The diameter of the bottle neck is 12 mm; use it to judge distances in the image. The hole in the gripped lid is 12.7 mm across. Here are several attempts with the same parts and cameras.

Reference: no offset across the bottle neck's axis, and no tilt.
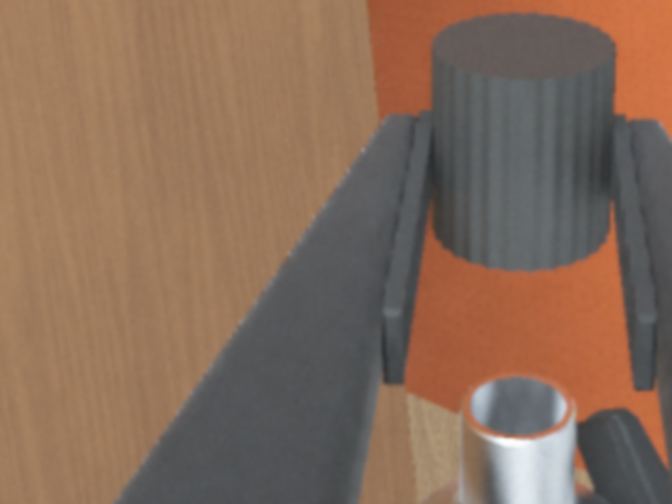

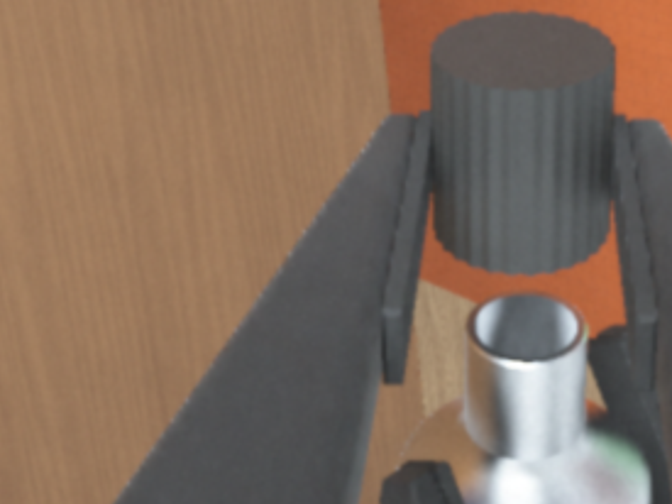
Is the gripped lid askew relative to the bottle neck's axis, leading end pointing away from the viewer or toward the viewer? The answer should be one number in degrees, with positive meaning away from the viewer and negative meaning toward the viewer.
-1

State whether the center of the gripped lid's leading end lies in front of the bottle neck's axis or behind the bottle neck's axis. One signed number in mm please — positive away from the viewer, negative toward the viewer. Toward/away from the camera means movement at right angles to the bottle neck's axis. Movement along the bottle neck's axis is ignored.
6.3
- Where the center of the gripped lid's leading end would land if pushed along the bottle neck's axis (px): (520, 286)

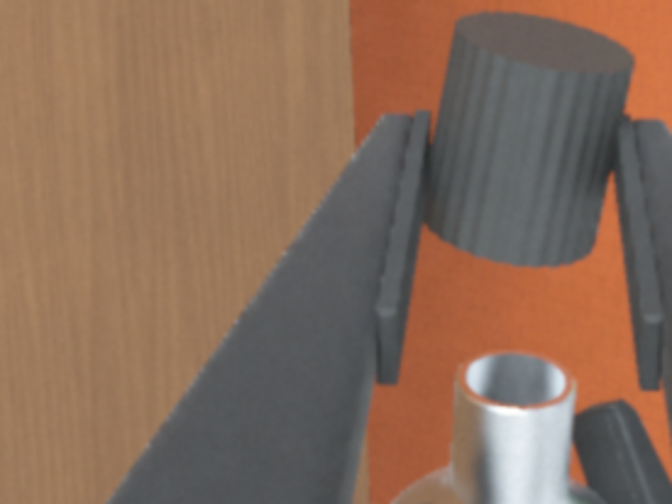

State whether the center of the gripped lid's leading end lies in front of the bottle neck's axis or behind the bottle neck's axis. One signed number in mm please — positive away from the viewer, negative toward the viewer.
2.2
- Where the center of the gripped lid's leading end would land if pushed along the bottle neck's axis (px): (497, 366)

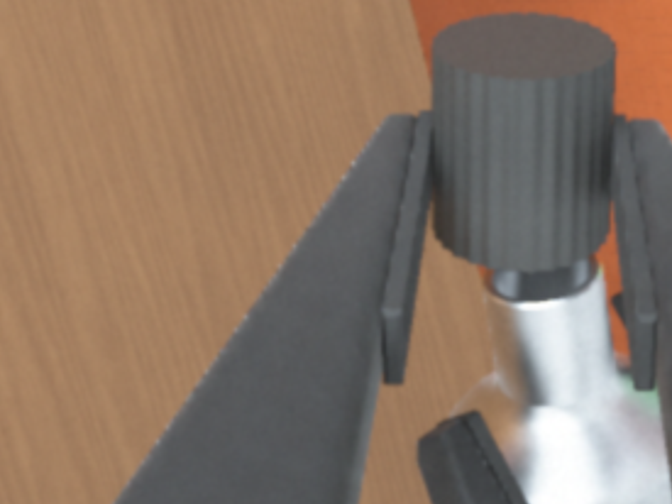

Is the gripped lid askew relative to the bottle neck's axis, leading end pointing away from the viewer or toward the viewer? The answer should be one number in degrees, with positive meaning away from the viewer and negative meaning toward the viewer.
1

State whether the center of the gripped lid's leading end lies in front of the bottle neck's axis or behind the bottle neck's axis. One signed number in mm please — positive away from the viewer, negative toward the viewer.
2.5
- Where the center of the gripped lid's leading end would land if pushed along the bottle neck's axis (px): (526, 261)

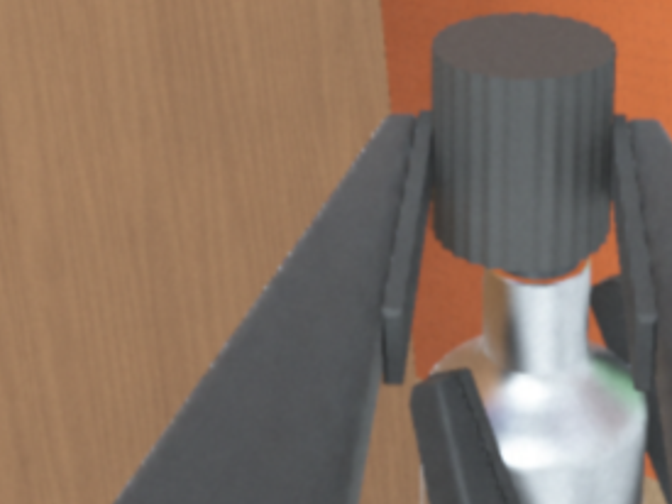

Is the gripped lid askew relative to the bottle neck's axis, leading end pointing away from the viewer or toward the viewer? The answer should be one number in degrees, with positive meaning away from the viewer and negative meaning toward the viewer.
0

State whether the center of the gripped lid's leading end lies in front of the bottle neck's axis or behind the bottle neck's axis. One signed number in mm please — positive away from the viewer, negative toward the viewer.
-15.0
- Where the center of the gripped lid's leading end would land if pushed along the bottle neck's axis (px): (518, 331)

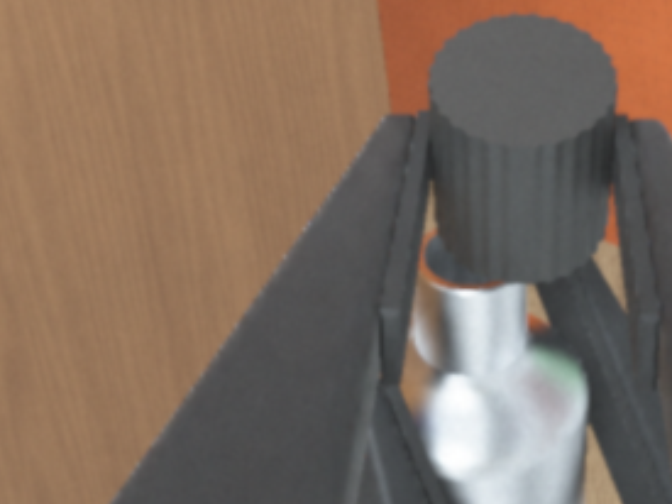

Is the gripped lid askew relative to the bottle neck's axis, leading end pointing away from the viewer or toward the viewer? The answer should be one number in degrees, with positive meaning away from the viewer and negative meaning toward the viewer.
12

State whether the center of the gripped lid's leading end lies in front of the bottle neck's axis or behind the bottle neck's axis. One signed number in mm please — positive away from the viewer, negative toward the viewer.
-1.9
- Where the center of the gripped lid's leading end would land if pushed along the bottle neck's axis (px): (520, 266)

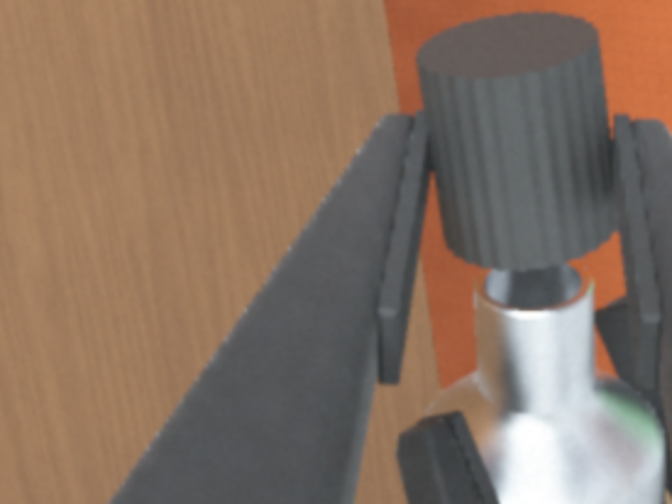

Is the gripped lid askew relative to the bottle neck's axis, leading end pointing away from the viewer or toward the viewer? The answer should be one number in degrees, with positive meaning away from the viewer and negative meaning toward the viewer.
-1

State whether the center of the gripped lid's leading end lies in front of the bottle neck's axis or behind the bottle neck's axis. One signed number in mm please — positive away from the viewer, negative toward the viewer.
0.1
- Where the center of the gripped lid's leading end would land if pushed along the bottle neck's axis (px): (534, 281)

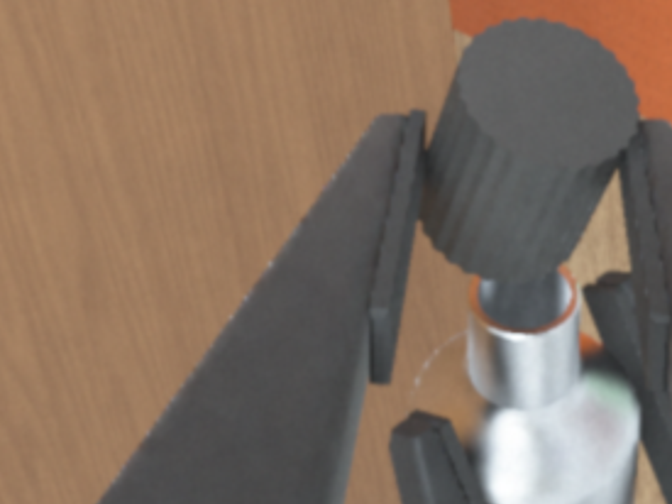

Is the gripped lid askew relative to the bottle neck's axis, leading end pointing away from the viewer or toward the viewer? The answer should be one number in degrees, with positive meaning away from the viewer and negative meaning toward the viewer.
12

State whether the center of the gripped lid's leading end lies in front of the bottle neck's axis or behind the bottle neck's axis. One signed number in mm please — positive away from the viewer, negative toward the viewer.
1.0
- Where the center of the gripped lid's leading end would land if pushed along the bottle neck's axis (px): (499, 285)
